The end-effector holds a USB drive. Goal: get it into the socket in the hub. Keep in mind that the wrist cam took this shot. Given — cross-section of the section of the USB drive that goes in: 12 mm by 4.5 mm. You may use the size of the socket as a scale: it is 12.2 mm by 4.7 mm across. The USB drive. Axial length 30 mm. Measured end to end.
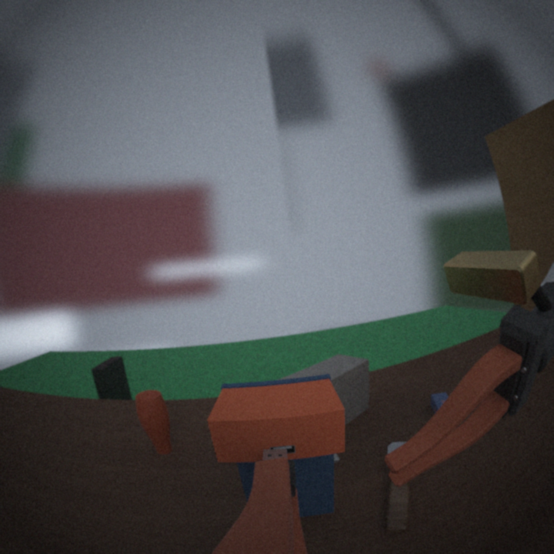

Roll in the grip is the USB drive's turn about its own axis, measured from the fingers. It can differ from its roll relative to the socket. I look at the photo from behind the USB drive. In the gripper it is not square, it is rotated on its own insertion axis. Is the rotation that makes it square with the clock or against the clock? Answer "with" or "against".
against
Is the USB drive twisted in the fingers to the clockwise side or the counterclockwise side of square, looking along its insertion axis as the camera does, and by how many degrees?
the clockwise side, 11.2 degrees
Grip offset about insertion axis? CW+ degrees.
+11.2°
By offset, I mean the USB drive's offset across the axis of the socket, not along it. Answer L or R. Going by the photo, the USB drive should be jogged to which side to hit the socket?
R
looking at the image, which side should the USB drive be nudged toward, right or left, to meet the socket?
right
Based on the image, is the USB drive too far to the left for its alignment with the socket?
Yes
